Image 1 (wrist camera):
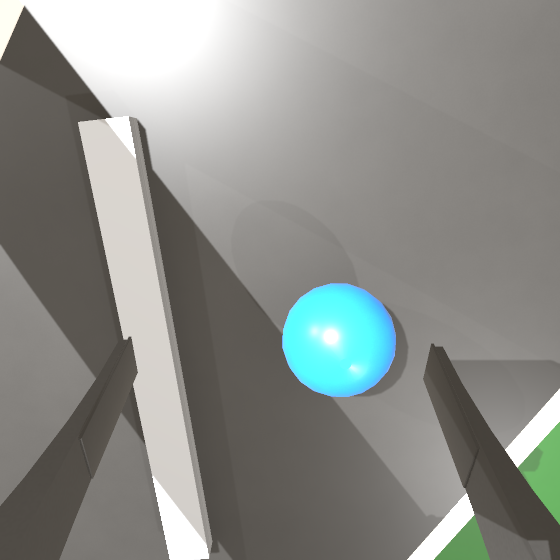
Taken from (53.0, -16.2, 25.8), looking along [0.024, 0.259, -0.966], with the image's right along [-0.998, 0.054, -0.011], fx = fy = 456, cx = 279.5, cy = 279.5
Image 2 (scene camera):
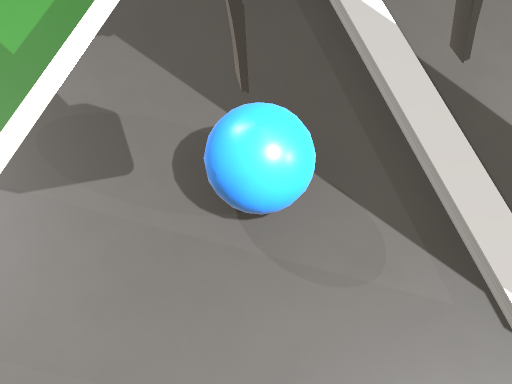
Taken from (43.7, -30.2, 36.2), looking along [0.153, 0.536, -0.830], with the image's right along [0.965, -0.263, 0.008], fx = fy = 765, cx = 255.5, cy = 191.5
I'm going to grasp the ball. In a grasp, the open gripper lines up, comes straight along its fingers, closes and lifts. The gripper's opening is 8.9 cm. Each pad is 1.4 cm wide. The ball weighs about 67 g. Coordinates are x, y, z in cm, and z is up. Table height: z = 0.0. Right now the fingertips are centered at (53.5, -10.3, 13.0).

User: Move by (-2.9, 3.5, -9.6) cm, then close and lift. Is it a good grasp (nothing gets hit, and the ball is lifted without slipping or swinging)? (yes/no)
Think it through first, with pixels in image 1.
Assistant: Open fingertips: (255, 337) and (424, 341)
Their height above the table: 3.4 cm
Way in: clear.
The fingers overlap it by 2.6 cm from their tips.
Width at the pads: 5.8 cm
Once gripped, the pads press on it about 10° from head-on.
Weight: about 67 g
Center of mass: (338, 339)
The pads can hold that.
Answer: yes
